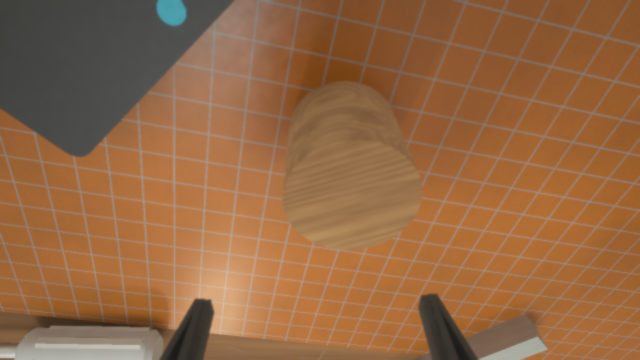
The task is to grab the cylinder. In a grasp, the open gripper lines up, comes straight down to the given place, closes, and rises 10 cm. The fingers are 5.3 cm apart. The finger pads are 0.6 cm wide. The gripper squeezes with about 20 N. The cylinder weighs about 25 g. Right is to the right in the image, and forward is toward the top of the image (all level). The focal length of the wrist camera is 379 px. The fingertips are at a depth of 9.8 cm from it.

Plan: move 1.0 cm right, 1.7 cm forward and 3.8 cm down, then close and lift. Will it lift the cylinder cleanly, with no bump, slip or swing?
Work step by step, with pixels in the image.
Open fingertips: (261, 165) and (430, 163)
Their height above the table: 1.8 cm
Way in: clear.
The fingers overlap it by 2.0 cm from their tips.
Width at the pads: 3.7 cm
Once gripped, the pads press on it head-on.
Weight: about 25 g
Center of mass: (346, 162), 0.1 cm horizontally from the middle of where it's gripped
The pads can hold that.
Answer: Yes.

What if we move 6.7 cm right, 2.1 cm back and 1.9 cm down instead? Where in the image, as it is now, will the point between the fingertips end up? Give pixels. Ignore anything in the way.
(518, 291)

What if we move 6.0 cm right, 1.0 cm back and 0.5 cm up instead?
(541, 337)
